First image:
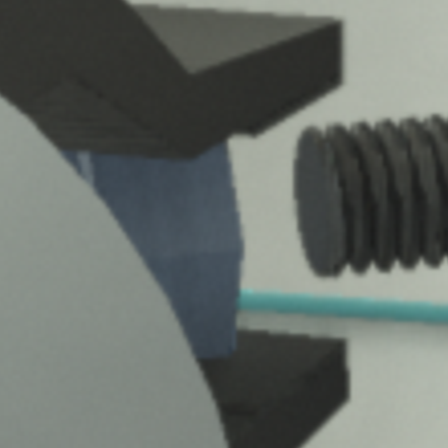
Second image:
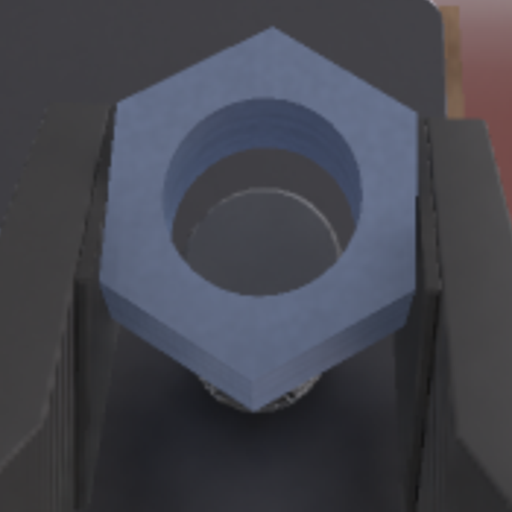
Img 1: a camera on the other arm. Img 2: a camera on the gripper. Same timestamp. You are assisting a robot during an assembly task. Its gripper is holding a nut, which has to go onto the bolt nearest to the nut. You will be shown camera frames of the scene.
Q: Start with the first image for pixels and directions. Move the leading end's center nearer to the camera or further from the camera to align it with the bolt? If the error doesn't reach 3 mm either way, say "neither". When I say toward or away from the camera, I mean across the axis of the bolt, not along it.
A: neither
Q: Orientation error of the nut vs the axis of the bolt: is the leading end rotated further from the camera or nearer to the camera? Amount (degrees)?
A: 0 degrees
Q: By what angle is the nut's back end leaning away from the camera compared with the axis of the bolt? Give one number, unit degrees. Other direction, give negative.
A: 0
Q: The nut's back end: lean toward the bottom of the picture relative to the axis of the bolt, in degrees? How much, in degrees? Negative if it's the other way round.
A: +1
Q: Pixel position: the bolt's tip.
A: (310, 202)
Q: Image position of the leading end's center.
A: (211, 210)
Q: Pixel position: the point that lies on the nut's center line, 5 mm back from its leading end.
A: (145, 217)
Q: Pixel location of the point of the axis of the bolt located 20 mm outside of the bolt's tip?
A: (46, 225)
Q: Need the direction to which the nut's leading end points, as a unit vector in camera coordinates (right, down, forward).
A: [0.96, -0.11, 0.27]
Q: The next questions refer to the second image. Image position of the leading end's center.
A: (263, 237)
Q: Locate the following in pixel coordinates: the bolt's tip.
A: (262, 266)
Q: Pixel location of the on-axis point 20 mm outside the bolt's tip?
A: (264, 183)
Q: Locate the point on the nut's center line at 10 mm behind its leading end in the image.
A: (262, 195)
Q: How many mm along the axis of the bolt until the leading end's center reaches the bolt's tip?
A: 7.6 mm
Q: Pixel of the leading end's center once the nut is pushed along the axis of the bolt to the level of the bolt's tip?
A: (262, 266)
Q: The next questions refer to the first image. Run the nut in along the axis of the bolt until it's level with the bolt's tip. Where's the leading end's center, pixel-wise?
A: (310, 202)
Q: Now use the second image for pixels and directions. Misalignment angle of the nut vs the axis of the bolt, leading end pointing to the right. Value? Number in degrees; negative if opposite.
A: +1
